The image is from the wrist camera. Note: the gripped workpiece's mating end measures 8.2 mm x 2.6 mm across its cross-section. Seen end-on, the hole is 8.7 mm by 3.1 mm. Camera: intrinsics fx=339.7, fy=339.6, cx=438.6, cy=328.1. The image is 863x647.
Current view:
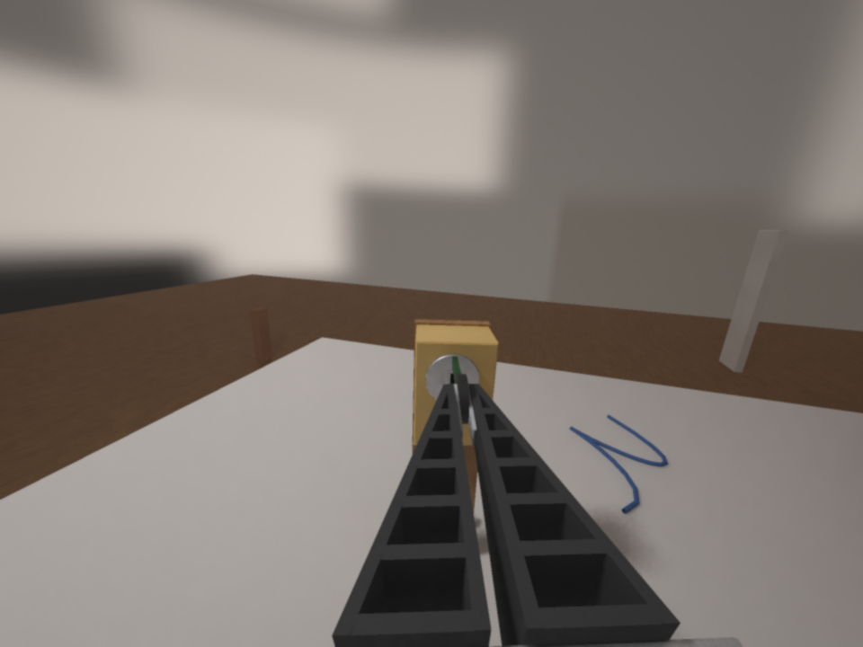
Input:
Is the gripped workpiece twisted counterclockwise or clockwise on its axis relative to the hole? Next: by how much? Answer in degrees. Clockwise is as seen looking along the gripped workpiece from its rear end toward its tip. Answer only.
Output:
2.2° counterclockwise

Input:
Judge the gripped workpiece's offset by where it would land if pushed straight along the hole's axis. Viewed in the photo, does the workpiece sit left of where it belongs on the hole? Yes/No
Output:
No

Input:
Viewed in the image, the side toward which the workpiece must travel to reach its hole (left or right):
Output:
Left

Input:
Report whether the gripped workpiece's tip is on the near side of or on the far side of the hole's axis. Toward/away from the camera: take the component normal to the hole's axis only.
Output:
Near side
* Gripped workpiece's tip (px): (454, 361)
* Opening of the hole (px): (452, 380)
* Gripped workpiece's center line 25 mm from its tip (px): (458, 381)
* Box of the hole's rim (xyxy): [449, 373, 455, 387]
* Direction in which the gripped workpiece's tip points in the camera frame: [-0.04, -0.30, 0.95]
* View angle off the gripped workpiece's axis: 23.2°
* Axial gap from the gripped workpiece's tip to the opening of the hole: 2.9 mm
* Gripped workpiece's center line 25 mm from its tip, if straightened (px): (458, 381)
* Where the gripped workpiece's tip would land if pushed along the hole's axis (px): (453, 359)
